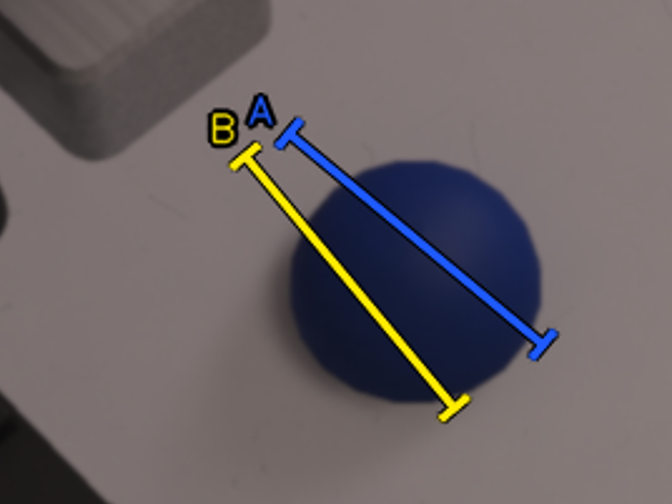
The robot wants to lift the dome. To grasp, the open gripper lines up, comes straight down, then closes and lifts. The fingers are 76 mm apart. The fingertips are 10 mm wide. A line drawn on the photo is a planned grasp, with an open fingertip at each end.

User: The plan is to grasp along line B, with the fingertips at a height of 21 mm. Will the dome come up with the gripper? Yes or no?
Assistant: No
